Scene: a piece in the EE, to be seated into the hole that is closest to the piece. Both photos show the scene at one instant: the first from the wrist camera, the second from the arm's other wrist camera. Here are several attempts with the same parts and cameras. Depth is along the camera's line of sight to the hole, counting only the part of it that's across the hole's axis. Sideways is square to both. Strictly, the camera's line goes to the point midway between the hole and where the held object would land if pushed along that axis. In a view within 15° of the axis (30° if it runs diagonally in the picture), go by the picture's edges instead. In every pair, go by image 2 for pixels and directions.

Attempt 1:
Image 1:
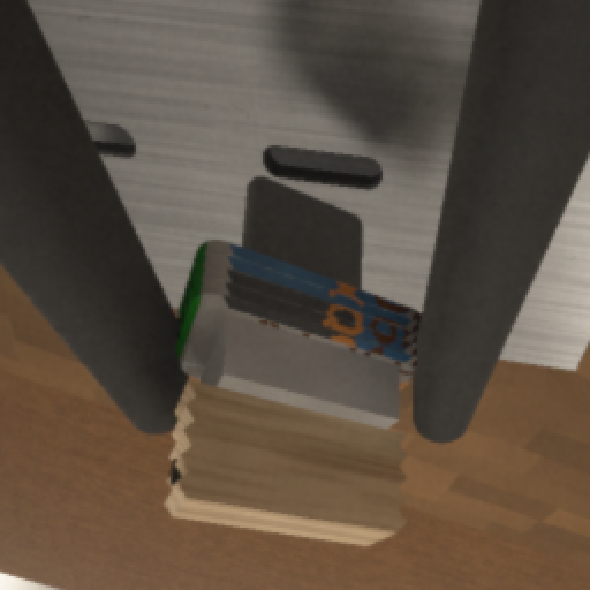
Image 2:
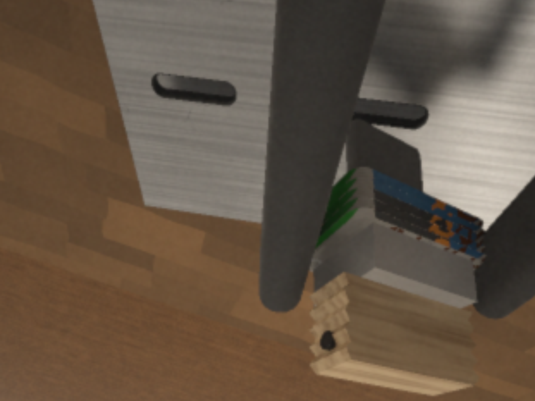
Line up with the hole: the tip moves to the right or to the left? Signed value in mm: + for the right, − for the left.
-1.5

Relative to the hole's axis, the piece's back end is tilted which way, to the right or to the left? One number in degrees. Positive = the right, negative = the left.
8

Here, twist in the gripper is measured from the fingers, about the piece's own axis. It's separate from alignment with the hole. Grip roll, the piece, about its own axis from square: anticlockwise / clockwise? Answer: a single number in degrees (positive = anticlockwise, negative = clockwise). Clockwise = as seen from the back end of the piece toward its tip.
-26

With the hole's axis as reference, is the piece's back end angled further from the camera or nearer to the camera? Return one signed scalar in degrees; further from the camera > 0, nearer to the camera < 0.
13

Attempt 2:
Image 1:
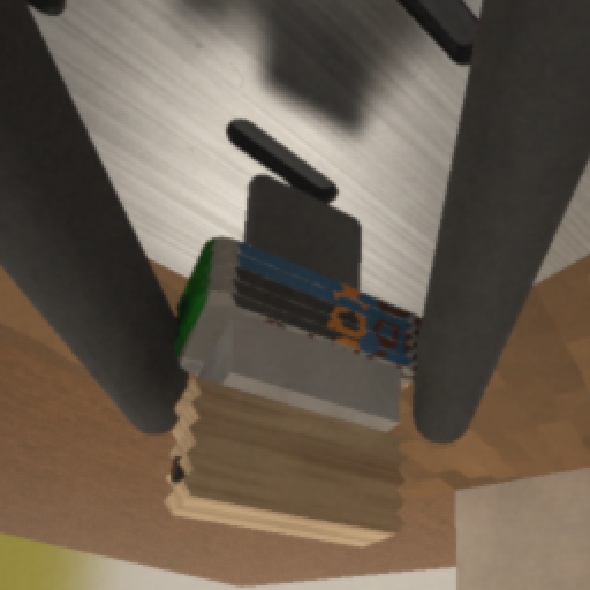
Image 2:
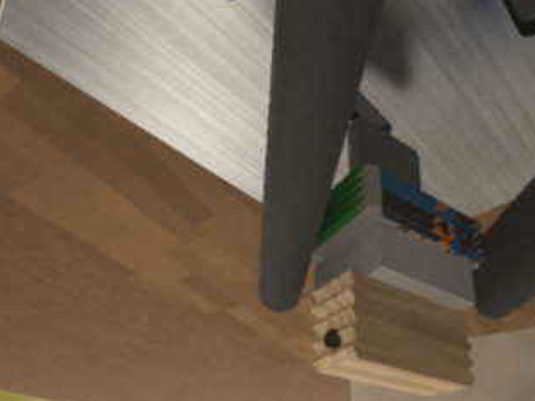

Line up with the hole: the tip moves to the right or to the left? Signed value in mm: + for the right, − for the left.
-5.7

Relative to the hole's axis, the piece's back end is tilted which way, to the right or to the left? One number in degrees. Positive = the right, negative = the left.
0

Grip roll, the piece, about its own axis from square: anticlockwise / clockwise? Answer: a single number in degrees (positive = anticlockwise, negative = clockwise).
-30

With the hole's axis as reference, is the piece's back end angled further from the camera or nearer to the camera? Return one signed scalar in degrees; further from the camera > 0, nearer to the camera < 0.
0

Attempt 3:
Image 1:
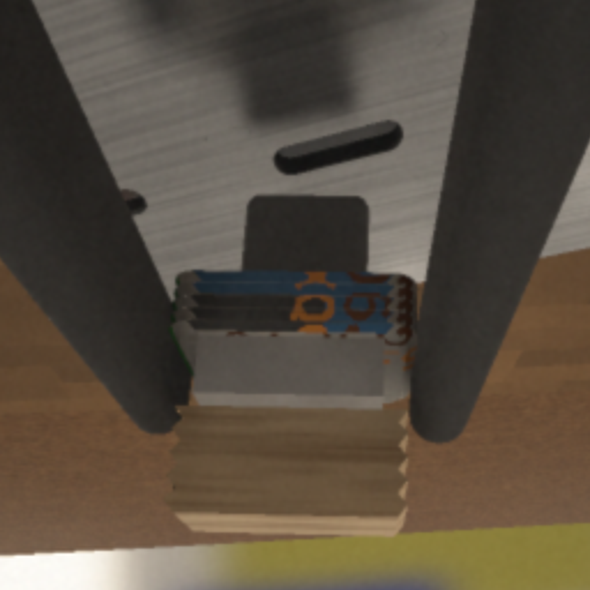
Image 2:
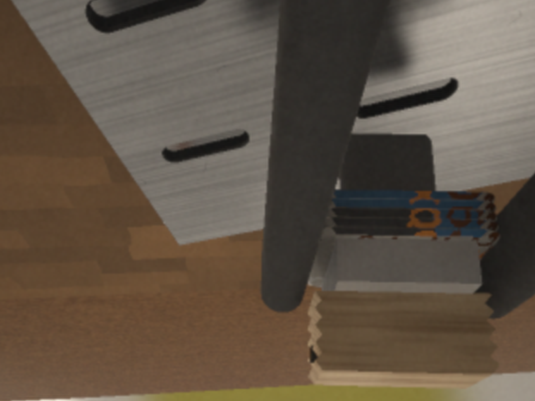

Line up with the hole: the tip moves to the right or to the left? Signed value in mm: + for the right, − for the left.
6.3

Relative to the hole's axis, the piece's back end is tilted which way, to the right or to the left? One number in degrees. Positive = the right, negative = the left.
-5

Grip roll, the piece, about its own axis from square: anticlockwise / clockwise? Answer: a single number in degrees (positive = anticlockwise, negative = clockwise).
1

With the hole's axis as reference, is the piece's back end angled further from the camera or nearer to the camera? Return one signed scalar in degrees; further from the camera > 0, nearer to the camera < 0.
-4

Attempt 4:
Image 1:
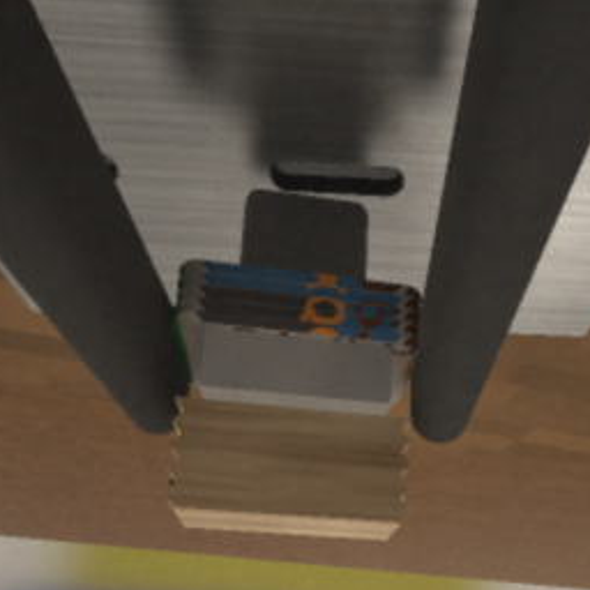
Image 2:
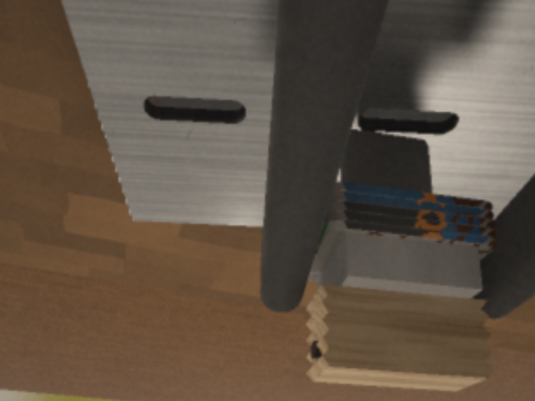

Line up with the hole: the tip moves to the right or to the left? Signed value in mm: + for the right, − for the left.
5.9

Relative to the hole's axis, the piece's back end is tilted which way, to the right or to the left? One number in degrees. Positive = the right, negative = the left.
-1

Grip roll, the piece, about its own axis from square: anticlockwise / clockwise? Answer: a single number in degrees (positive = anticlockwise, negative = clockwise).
-8

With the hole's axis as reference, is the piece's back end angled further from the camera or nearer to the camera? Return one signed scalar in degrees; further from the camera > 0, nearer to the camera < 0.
0

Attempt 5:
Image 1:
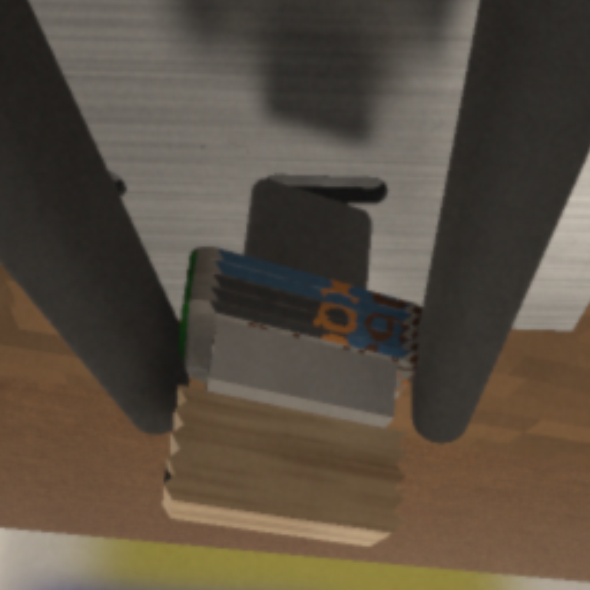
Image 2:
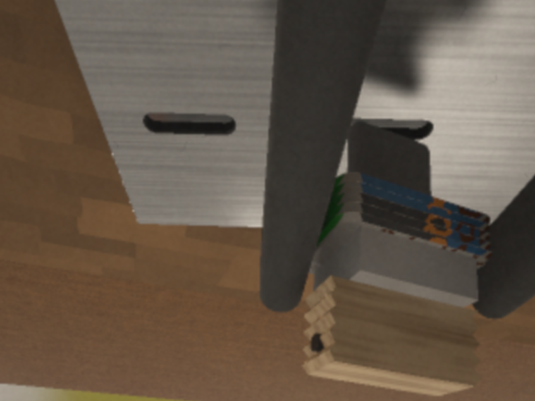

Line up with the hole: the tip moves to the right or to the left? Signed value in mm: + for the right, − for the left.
-0.8

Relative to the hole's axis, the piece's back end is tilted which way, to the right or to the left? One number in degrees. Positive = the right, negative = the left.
-2

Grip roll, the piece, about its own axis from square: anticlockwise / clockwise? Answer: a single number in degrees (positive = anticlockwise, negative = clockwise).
-18

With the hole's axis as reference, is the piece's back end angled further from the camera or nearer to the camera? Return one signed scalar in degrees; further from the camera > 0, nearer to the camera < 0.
0

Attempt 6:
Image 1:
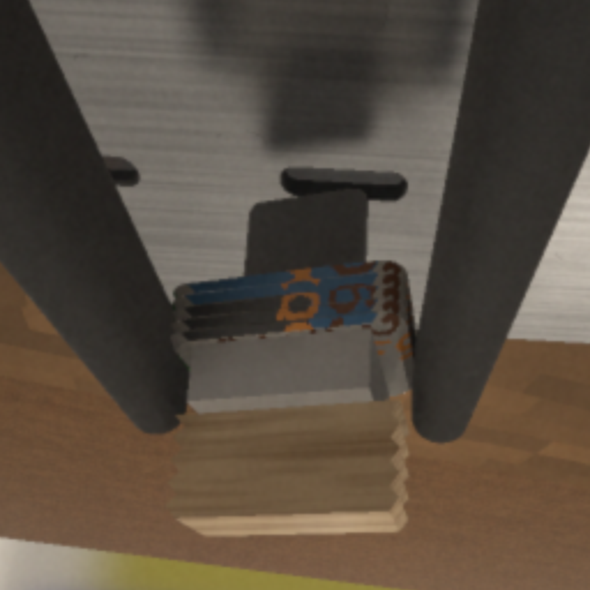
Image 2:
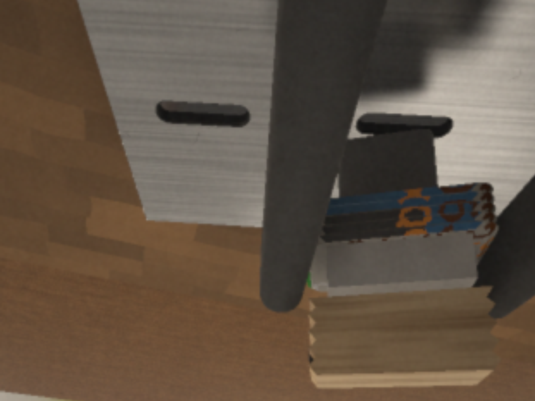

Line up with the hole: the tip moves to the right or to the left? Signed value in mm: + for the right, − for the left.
4.9

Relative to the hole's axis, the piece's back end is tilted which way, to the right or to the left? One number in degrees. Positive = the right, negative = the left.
1

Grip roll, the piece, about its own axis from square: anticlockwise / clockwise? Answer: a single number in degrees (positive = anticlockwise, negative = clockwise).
12

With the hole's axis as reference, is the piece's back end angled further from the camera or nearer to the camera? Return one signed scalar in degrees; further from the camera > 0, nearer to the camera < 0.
3
